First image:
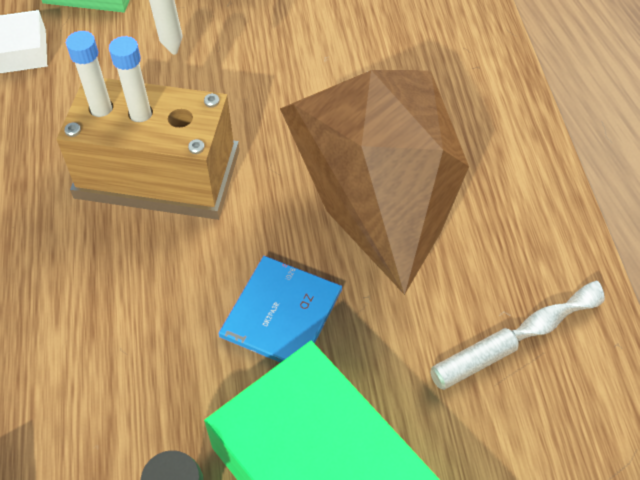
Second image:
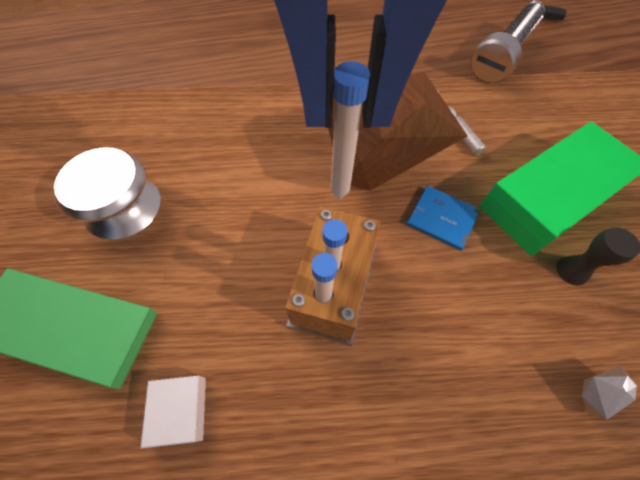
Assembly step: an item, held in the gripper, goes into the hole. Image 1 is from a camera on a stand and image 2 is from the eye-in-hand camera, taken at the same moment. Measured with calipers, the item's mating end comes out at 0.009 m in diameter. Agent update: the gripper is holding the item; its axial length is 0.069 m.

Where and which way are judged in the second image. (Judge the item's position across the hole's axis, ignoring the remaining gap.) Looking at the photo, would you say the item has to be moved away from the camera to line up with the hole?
No
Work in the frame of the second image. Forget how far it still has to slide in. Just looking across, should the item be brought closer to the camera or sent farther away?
closer
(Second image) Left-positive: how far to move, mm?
-2.6 mm
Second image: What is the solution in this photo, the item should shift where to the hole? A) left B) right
B
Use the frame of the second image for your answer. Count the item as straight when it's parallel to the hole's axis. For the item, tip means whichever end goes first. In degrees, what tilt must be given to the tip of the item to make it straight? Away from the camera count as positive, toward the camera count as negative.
-2°
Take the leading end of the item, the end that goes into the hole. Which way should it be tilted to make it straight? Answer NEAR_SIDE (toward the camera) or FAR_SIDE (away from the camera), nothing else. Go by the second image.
NEAR_SIDE
